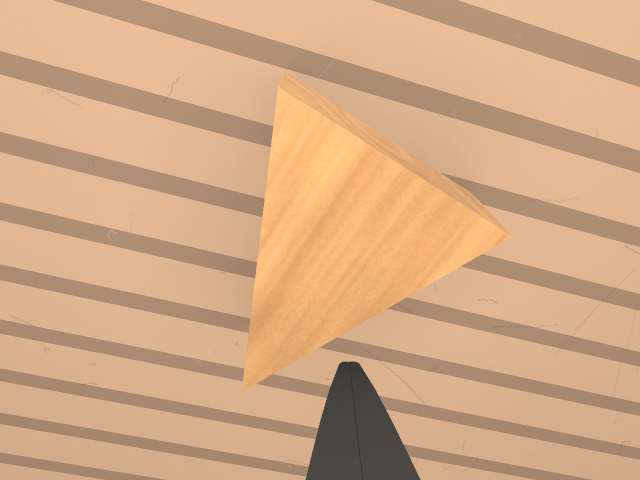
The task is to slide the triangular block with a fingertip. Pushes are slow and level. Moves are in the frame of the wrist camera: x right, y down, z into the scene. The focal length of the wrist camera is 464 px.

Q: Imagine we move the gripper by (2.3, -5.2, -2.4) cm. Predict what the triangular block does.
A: It slides, and turns counterclockwise by about 25° (seen from above).

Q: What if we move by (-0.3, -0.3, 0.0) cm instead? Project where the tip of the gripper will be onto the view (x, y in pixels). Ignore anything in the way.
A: (339, 354)

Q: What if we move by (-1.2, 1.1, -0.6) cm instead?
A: (307, 410)

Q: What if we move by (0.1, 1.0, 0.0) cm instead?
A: (352, 401)

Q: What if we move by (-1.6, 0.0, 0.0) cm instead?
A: (293, 365)
